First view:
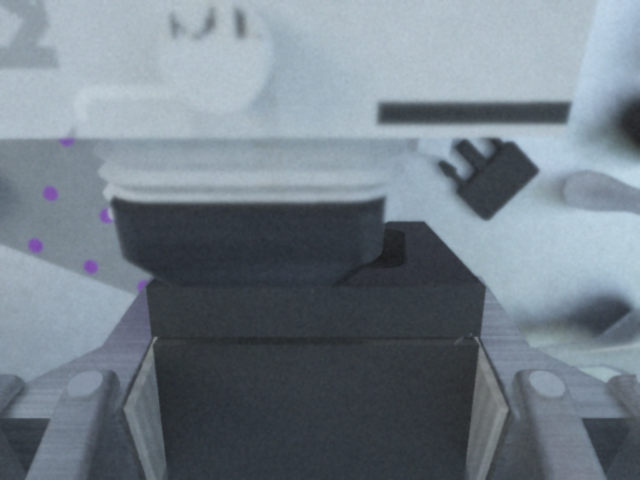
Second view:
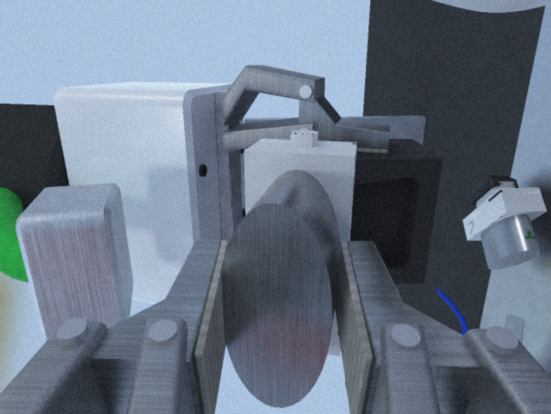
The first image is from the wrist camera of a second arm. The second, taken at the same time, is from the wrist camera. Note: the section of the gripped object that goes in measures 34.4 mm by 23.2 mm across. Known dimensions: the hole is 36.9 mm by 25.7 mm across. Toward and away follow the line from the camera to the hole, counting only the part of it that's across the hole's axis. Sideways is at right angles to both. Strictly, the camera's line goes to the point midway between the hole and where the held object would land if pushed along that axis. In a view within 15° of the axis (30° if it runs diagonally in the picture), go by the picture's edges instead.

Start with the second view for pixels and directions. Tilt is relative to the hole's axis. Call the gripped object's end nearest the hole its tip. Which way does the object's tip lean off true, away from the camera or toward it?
Away
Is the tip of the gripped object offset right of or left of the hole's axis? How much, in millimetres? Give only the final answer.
20.5 mm left
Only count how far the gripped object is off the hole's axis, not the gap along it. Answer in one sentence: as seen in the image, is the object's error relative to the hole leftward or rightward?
Its error is leftward.
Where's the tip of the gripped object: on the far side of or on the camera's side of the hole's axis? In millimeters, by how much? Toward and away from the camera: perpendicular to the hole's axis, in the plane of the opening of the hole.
16.6 mm to the camera's side
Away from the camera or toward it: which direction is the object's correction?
Away from the camera.
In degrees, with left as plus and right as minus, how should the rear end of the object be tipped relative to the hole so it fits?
-10°
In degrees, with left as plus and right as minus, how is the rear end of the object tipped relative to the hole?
+10°
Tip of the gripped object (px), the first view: x=262, y=251
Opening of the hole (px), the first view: x=316, y=245
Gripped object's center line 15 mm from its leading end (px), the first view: x=254, y=139
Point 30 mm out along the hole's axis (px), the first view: x=316, y=78
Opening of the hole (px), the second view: x=379, y=225
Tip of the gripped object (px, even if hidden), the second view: x=313, y=213
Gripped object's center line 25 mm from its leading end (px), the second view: x=302, y=242
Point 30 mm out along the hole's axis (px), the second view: x=401, y=263
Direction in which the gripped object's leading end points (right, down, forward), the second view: [0.23, -0.34, 0.91]
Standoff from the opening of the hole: 7.0 mm
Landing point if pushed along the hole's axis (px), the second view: x=312, y=206
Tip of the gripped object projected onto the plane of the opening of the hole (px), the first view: x=263, y=299
